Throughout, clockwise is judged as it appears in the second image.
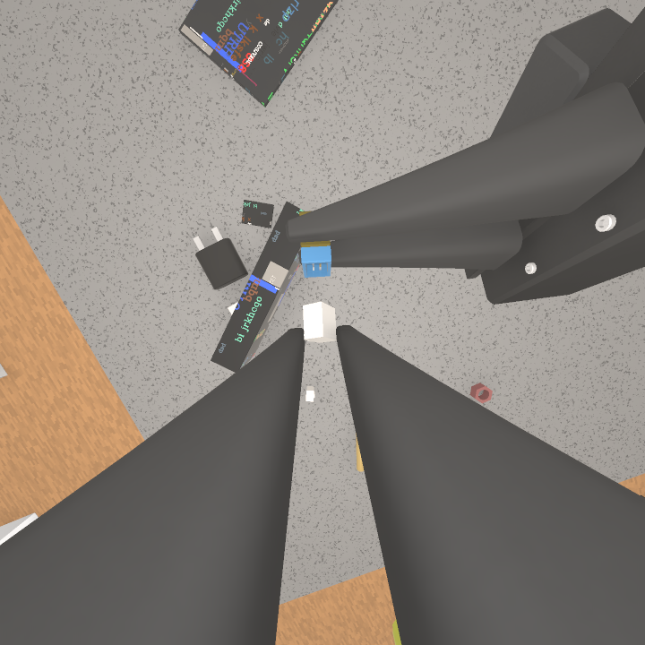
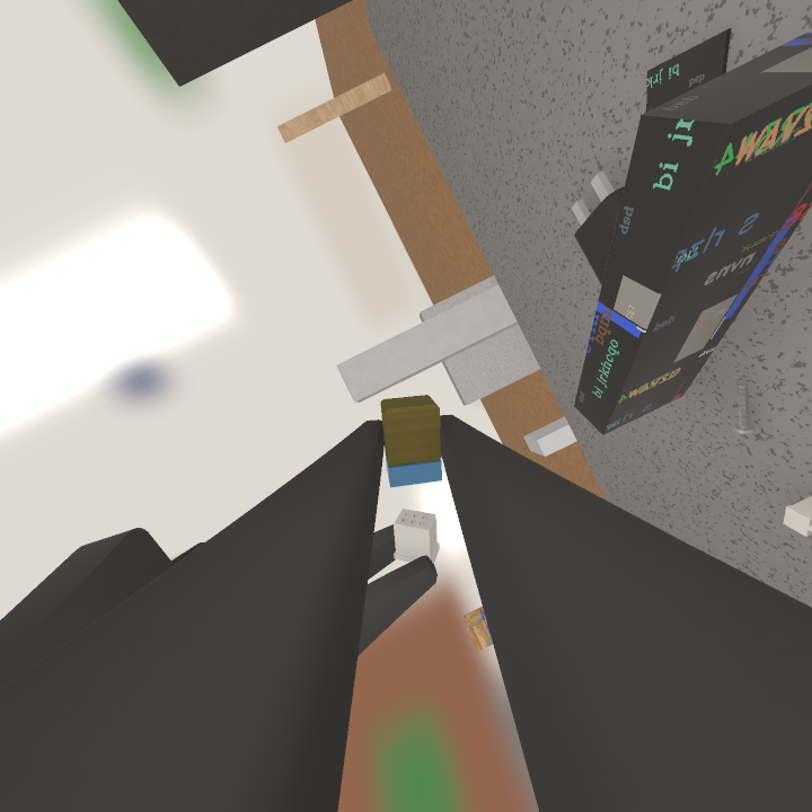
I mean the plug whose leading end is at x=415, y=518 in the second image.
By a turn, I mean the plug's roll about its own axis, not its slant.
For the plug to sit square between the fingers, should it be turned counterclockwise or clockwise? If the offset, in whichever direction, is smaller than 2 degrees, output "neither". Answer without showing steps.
counterclockwise
